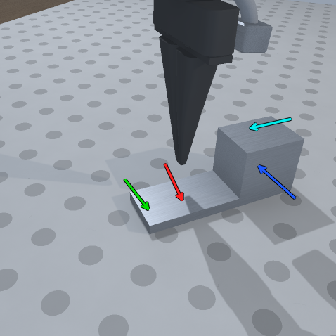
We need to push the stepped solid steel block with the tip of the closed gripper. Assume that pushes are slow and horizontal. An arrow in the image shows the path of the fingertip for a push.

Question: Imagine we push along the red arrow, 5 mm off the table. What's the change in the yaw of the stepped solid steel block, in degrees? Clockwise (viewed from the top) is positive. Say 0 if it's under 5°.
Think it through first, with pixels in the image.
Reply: The push goes from [165, 164] to [181, 199].
In the image, it goes mostly down.
The center of mass is at [242, 166]. Projected to the push's height, it's at [239, 183].
The push's line passes left of the center of mass.
Pushing down, left of the center of mass, turns it counterclockwise.
Answer: -19
